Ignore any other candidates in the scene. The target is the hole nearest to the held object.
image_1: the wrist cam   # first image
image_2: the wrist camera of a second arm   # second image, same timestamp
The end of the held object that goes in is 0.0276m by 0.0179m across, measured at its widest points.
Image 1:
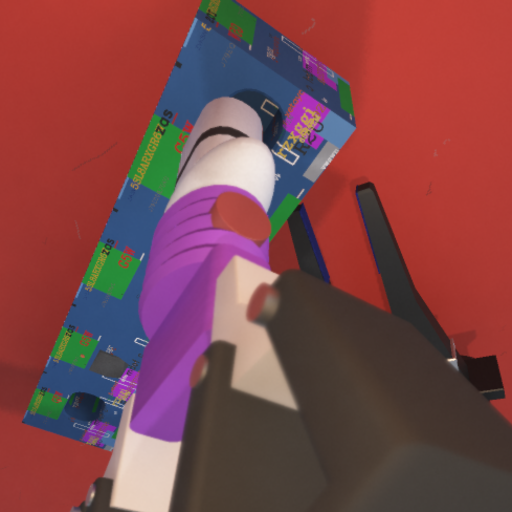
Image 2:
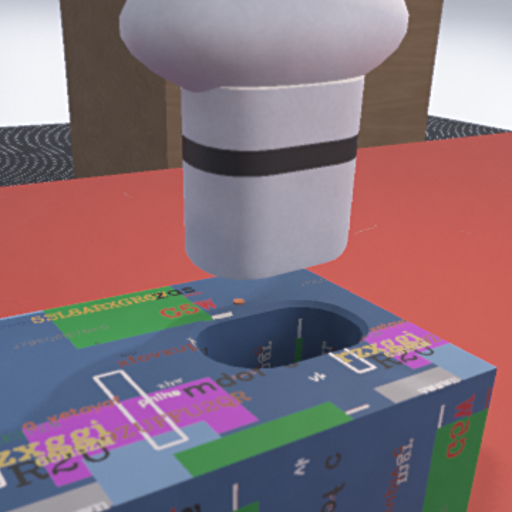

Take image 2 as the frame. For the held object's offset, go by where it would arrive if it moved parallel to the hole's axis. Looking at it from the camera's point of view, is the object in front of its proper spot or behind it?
behind
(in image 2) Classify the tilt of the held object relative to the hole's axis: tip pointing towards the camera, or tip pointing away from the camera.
Away
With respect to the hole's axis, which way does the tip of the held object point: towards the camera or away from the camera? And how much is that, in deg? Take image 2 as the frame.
Away, 4°
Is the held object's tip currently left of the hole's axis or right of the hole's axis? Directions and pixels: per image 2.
Left
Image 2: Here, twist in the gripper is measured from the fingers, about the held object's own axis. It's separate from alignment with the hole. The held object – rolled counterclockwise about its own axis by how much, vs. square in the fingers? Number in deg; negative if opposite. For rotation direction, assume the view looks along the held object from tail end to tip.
0
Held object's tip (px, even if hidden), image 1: (221, 142)
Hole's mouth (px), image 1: (242, 140)
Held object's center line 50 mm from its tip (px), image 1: (207, 262)
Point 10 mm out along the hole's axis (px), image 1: (240, 156)
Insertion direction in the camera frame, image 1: [0.06, -0.77, 0.64]
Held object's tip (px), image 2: (267, 251)
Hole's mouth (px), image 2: (281, 330)
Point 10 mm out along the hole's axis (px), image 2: (284, 273)
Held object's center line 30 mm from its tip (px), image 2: (275, 56)
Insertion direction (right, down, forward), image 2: [-0.04, 0.90, 0.44]
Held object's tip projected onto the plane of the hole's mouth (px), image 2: (264, 314)
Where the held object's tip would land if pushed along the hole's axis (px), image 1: (225, 124)
